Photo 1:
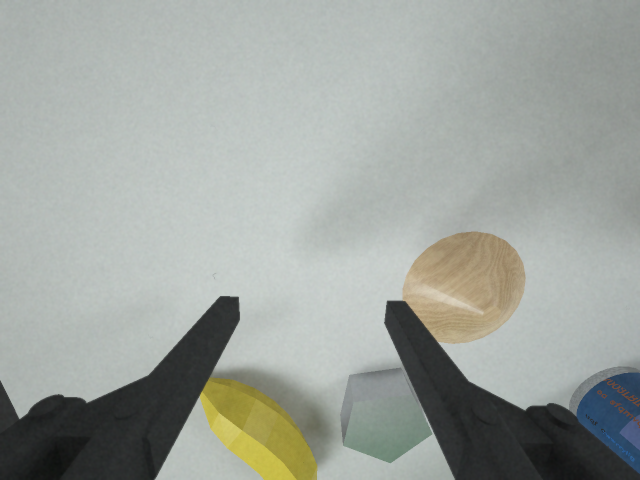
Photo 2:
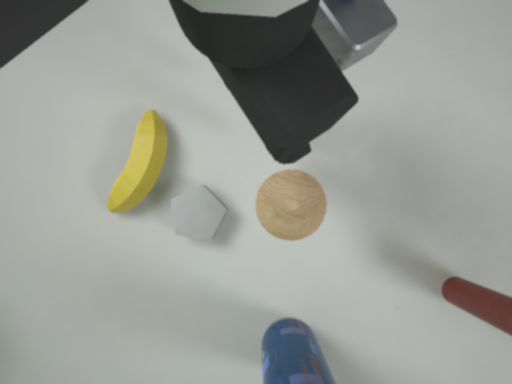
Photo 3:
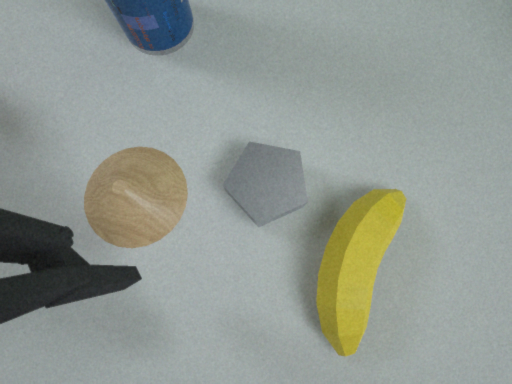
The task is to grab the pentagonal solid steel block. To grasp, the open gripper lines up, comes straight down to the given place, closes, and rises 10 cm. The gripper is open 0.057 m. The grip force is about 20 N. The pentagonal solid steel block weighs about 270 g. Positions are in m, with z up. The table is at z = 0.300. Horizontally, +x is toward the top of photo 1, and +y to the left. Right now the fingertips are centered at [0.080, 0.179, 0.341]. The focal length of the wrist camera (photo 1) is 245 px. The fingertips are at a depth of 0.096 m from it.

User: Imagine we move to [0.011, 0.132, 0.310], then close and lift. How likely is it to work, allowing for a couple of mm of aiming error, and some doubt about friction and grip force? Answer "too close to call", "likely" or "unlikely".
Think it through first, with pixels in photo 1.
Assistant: Open fingertips: [346, 385] and [442, 387]
Their height above the table: 0.010 m
Way in: clear.
The fingers overlap it by 0.009 m from their tips.
Width at the pads: 0.035 m
Once gripped, the pads press on it about 20° from head-on.
Weight: about 270 g
Center of mass: [382, 413], 0.021 m horizontally from the middle of where it's gripped
The pads can hold that.
Answer: likely

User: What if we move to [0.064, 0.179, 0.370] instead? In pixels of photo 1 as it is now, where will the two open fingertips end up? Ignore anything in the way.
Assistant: [213, 411] and [408, 414]

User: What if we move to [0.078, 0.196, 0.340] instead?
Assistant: [199, 312] and [343, 315]
